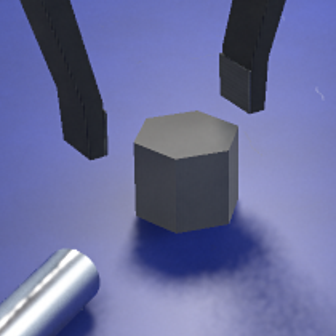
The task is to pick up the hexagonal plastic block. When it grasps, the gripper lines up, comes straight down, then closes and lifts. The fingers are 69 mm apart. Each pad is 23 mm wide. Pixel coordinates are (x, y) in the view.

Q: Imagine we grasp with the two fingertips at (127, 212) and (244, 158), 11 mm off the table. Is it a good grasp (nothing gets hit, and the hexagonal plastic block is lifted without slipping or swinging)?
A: Yes.
